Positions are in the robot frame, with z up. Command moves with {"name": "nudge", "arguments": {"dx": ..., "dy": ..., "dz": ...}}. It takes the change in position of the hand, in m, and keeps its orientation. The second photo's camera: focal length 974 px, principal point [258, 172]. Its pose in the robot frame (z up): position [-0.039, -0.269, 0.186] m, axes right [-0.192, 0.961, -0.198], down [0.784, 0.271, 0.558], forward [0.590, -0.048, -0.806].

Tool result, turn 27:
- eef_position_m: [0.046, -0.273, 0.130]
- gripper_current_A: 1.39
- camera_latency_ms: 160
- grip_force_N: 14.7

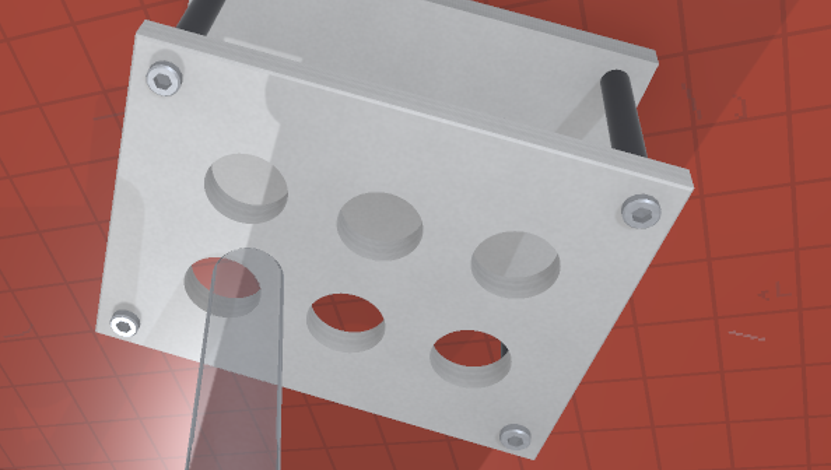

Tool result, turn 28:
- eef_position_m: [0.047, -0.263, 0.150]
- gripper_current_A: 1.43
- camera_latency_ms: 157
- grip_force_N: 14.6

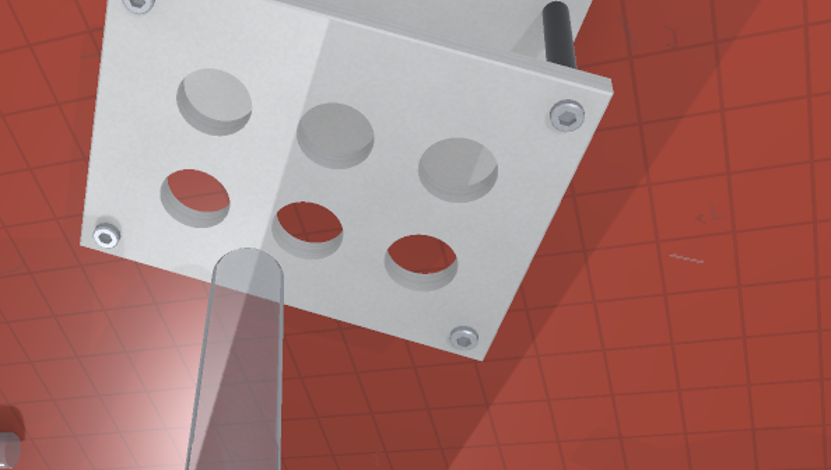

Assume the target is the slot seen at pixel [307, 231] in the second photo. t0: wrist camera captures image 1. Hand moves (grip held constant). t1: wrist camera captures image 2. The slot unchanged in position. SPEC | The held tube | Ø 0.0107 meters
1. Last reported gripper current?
1.43 A
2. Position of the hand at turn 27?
[0.046, -0.273, 0.130]
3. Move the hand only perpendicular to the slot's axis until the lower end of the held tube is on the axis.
{"name": "nudge", "arguments": {"dx": 0.016, "dy": 0.007, "dz": 0.000}}
